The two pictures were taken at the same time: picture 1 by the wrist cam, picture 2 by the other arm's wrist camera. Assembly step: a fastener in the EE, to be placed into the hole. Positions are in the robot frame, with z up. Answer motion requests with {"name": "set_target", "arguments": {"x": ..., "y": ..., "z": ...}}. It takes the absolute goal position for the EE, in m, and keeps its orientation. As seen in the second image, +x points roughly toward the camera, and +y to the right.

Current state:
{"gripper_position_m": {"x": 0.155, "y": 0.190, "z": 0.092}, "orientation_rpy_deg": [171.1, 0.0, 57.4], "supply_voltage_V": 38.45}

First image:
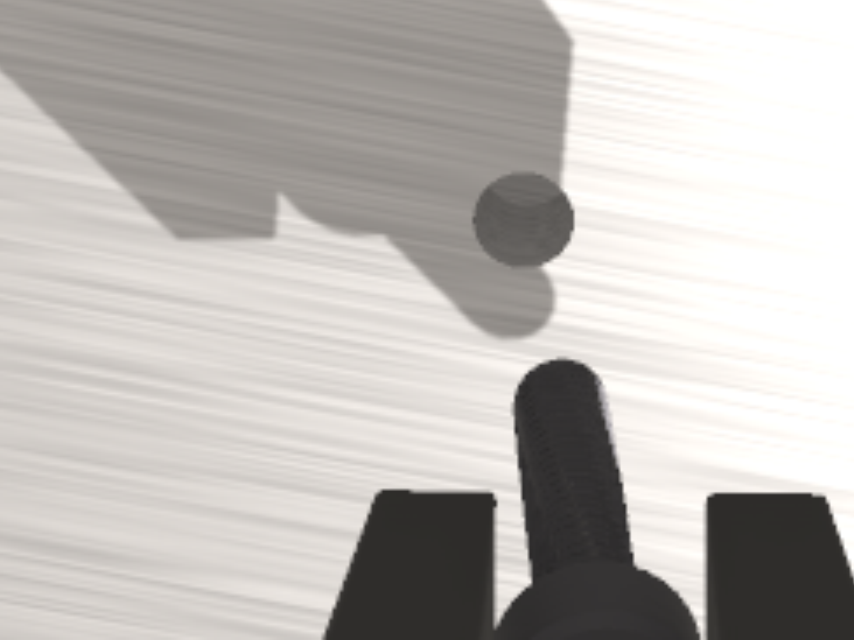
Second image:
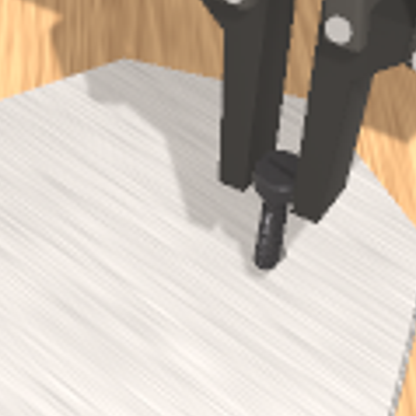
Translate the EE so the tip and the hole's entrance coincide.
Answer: {"name": "set_target", "arguments": {"x": 0.148, "y": 0.192, "z": 0.086}}
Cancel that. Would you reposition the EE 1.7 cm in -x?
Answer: {"name": "set_target", "arguments": {"x": 0.138, "y": 0.190, "z": 0.092}}
